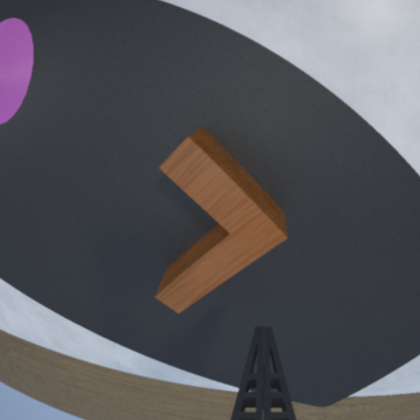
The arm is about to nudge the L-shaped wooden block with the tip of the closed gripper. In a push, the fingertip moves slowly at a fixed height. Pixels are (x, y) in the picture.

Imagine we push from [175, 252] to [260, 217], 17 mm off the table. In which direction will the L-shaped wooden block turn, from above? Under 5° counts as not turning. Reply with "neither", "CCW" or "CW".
neither

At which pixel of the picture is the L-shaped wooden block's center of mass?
[214, 231]

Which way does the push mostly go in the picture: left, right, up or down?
right
